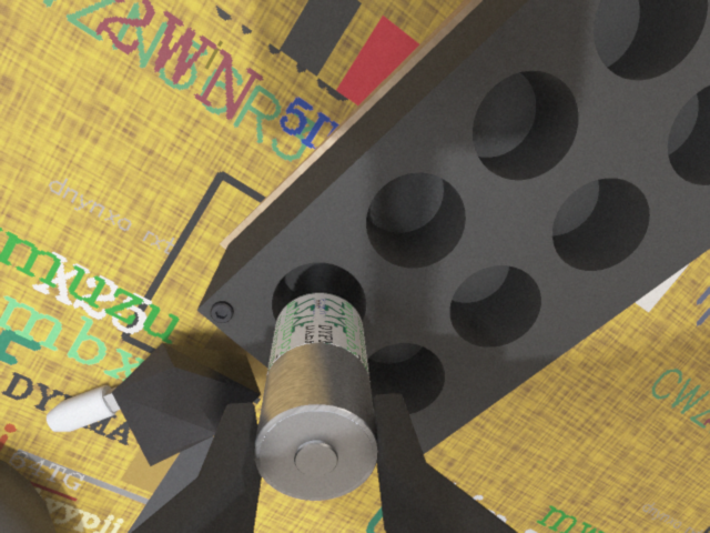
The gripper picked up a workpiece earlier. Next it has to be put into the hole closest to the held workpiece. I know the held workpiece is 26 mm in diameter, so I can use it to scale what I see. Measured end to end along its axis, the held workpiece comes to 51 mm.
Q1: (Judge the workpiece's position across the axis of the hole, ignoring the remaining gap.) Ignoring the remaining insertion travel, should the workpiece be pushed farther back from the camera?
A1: No.
